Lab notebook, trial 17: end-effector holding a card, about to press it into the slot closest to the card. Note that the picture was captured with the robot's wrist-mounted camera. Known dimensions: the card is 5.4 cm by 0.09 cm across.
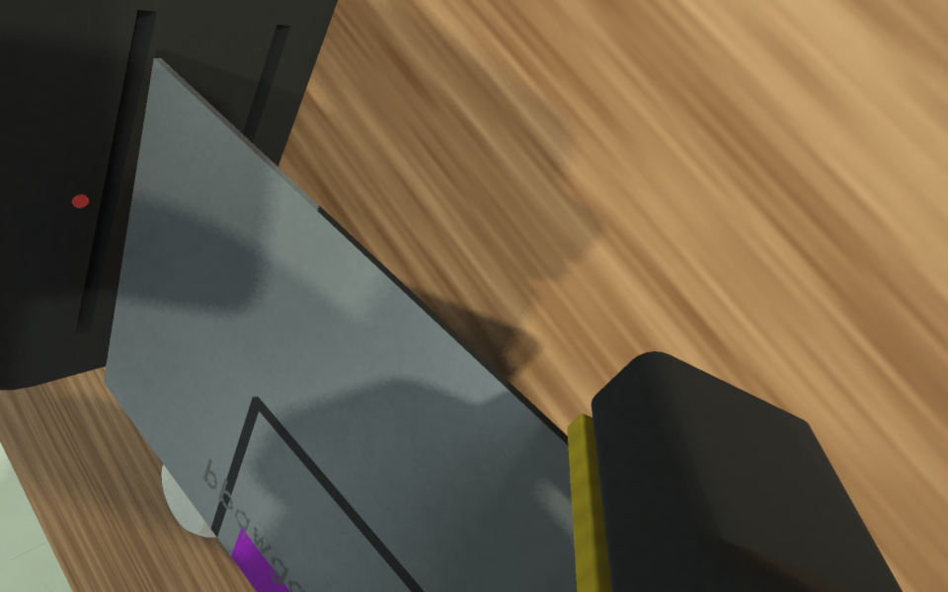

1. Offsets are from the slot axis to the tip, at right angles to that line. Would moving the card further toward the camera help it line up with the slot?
Yes
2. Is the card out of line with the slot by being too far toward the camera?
No
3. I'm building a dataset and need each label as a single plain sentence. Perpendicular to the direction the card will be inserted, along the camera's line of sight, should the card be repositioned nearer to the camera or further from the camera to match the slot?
It should be repositioned nearer to the camera.
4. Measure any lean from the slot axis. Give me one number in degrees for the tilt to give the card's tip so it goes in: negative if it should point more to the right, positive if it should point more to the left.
-3.1°
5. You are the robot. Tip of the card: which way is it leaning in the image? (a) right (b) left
b
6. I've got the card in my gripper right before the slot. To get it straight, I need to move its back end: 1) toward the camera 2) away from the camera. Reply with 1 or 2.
2
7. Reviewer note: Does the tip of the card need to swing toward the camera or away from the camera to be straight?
The tip needs to swing 4.3° toward the camera.
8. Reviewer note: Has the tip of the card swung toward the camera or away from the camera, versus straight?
The tip has swung 4.3° away from the camera.
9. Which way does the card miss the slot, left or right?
left
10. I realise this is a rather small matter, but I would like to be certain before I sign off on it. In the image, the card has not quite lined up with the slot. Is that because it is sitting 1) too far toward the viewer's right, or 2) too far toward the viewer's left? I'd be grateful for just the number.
2
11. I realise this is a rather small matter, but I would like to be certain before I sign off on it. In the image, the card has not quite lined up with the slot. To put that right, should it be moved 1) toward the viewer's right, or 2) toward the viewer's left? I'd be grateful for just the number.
1
